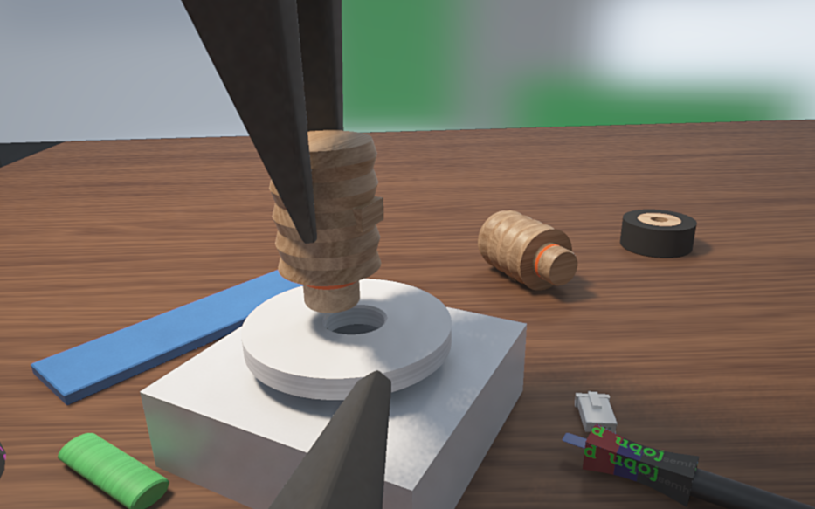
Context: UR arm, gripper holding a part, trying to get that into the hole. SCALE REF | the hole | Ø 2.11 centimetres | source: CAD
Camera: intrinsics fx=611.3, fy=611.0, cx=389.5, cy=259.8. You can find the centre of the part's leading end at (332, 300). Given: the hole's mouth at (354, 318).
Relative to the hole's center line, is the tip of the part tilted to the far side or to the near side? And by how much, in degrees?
0°
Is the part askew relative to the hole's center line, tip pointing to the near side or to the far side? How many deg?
0°
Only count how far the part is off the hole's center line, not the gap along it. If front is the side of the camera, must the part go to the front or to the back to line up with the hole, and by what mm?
To the front, 2.1 mm.
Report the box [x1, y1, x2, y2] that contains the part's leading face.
[305, 289, 358, 313]
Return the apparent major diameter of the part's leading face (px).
53 px
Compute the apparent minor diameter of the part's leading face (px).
23 px
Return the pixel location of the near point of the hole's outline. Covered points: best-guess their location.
(356, 333)
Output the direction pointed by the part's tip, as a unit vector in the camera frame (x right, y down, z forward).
[0.03, 0.92, 0.38]
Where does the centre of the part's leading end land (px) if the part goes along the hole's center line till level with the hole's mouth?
(333, 317)
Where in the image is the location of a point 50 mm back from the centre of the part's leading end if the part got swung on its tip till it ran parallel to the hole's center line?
(322, 160)
